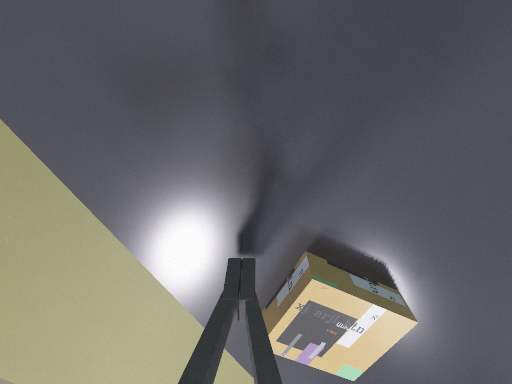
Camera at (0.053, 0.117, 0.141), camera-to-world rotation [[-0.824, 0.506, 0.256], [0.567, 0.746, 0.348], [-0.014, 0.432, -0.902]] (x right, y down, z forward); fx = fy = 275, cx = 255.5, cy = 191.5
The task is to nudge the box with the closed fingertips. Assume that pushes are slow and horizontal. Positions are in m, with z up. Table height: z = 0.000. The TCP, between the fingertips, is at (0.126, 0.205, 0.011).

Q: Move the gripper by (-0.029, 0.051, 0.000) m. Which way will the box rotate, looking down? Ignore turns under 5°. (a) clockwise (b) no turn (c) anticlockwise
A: a

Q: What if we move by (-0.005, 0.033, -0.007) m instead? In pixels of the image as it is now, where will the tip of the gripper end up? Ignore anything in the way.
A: (277, 290)
